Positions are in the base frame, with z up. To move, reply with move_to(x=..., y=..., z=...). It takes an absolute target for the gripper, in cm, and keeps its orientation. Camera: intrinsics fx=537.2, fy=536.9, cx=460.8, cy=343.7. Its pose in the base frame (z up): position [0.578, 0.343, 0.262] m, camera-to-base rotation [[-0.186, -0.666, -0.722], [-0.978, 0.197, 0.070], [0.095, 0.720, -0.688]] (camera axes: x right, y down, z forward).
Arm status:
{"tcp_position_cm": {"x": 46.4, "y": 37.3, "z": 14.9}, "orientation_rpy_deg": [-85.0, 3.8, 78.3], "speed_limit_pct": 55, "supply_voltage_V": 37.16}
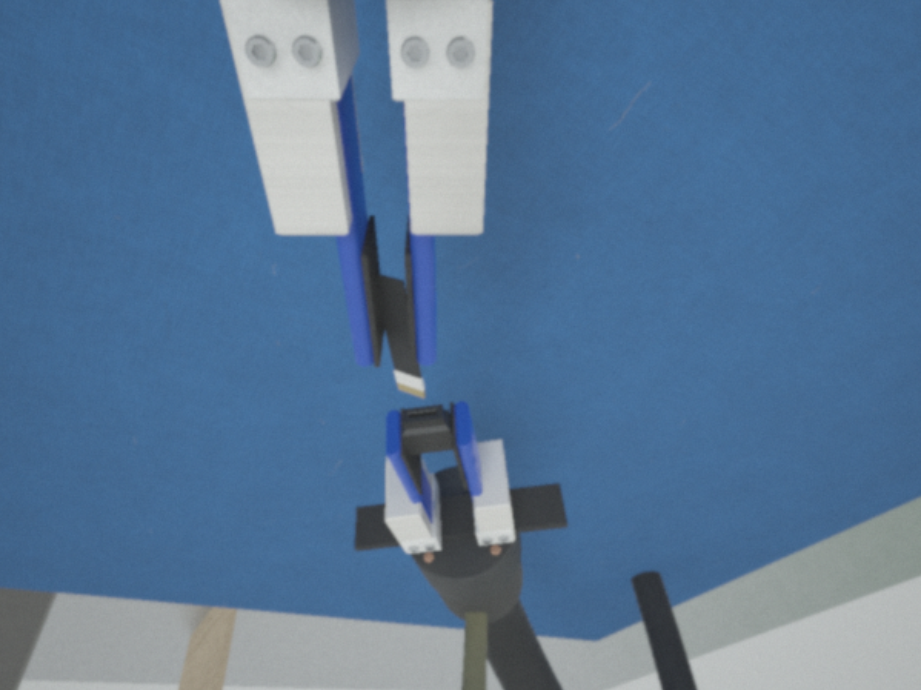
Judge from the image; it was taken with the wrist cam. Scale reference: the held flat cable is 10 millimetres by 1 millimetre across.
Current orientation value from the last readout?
[-85.0, 3.8, 78.3]

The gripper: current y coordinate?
37.3 cm

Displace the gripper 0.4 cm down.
move_to(x=46.4, y=37.3, z=14.5)

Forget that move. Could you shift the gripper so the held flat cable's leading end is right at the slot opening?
move_to(x=44.6, y=37.4, z=14.5)
